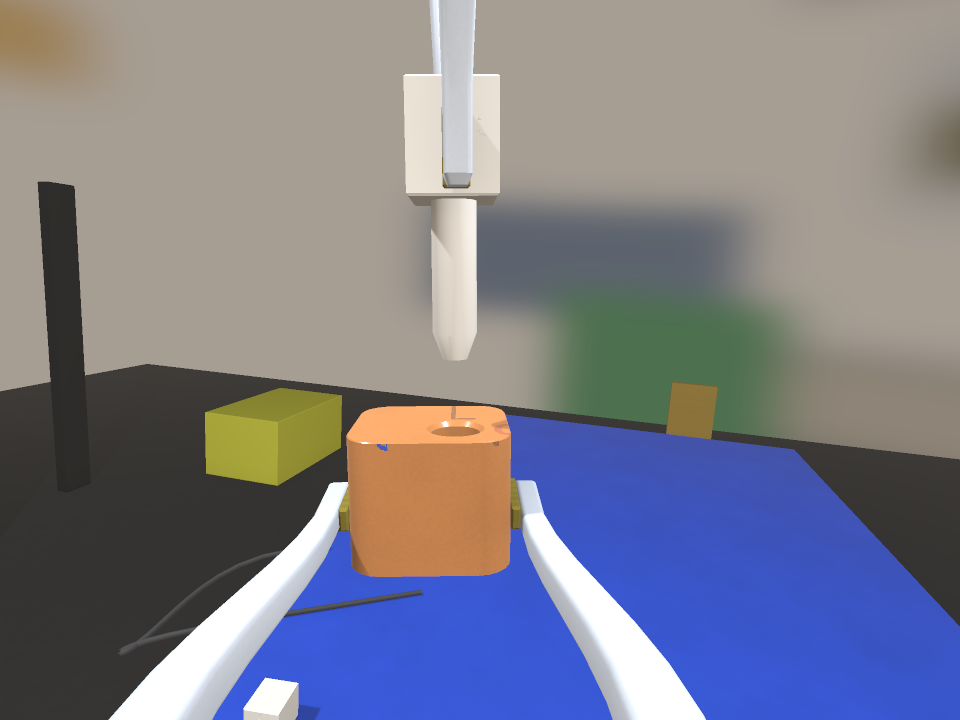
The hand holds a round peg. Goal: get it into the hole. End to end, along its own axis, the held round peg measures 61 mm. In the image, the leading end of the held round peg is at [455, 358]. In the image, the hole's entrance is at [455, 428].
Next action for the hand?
It's lined up and straight, so guide it straight in.
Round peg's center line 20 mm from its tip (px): [454, 273]
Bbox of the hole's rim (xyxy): [431, 422, 479, 435]
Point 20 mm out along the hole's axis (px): [454, 346]
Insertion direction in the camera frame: [0.00, 0.99, 0.15]
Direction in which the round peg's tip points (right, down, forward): [0.00, 0.99, 0.15]
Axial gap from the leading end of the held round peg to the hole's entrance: 17.2 mm
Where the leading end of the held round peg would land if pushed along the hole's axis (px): [455, 428]
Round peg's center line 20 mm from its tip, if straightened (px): [454, 273]
